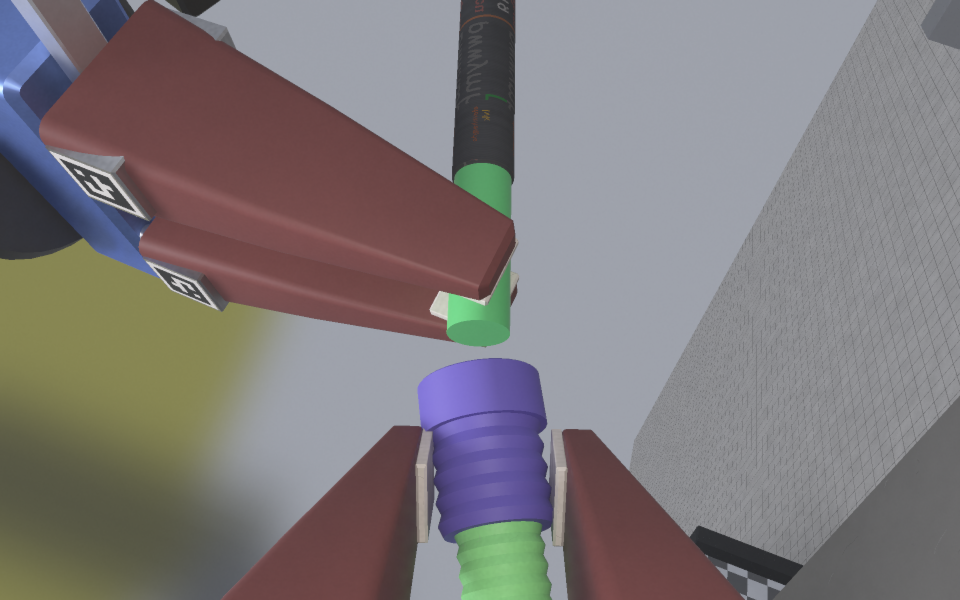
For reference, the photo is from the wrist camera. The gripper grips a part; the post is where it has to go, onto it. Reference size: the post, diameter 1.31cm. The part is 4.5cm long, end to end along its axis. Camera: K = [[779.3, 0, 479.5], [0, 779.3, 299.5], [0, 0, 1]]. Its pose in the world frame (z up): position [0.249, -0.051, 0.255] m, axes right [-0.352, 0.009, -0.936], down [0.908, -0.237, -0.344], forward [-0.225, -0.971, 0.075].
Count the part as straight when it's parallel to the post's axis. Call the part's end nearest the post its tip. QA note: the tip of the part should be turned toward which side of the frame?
Right
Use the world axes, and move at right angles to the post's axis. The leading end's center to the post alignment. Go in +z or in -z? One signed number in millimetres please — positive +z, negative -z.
0
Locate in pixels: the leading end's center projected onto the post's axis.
(476, 382)
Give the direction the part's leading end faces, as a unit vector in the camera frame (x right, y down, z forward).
[-0.13, -0.88, 0.45]
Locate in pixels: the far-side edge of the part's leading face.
(477, 403)
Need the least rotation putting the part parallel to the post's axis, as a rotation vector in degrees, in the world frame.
[2, -8, -1]
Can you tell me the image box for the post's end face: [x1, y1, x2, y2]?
[446, 320, 509, 346]
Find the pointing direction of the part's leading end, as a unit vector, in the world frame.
[-0.86, -0.23, 0.46]
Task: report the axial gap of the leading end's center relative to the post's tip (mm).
11 mm
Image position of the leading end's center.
(478, 382)
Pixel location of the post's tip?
(478, 333)
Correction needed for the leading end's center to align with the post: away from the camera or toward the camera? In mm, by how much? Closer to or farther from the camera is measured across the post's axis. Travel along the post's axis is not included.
0 mm
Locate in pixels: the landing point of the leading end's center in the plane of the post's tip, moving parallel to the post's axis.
(479, 333)
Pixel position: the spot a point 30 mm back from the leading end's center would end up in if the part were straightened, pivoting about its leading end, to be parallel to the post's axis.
(473, 536)
